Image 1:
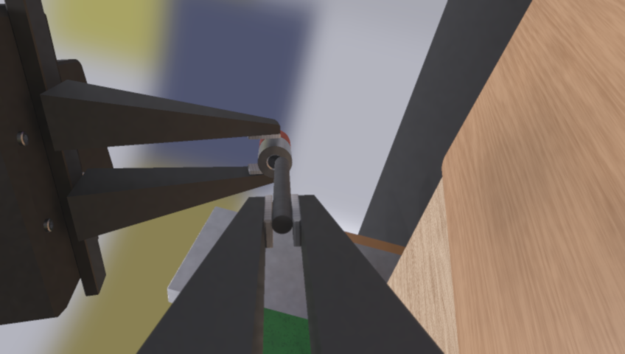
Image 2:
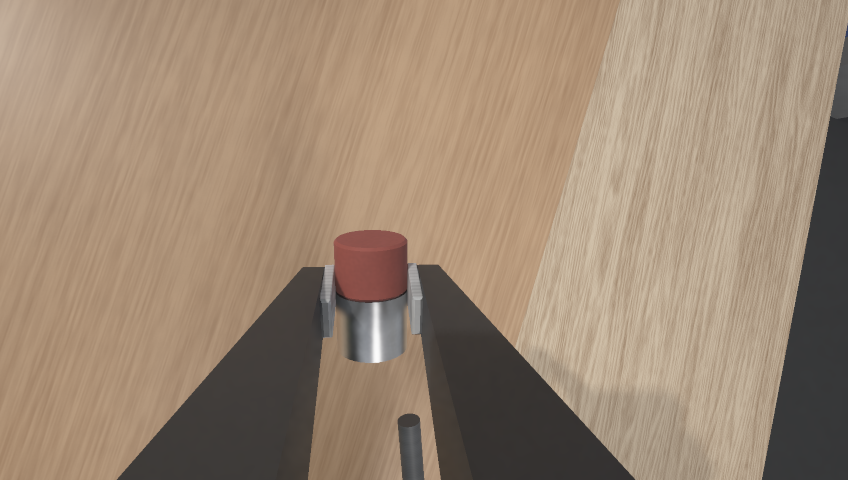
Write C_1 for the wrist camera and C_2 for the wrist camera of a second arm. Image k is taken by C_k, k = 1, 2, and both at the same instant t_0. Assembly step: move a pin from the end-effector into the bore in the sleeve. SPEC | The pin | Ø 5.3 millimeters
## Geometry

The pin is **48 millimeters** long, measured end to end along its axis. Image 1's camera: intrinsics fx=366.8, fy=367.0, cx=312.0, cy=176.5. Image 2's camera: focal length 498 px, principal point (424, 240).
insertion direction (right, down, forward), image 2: [0.01, -0.96, -0.27]
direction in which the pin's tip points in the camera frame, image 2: [-0.06, -0.96, -0.26]
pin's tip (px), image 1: (281, 163)
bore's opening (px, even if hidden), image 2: (372, 345)

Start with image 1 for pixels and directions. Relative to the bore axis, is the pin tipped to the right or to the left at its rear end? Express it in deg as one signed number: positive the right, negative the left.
-0.8

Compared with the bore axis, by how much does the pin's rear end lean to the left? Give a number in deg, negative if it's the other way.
+0.8
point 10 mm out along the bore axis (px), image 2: (373, 386)
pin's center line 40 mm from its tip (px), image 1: (282, 211)
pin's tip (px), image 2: (408, 420)
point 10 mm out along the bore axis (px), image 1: (275, 171)
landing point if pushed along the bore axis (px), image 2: (409, 338)

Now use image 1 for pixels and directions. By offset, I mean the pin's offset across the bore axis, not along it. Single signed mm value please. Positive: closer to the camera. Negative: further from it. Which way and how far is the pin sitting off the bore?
8.1

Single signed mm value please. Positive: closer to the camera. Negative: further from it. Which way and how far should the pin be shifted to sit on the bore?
-8.1
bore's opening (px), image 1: (275, 162)
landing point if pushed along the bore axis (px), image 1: (281, 144)

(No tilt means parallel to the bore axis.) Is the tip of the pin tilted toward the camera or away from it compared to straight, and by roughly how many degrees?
Away from the camera, 4.1°

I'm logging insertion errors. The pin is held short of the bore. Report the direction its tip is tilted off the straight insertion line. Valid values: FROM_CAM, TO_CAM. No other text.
FROM_CAM

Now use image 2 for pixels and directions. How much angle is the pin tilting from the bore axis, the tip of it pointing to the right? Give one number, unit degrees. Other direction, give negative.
-4.1

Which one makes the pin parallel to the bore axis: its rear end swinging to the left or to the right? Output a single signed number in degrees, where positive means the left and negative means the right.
+4.1
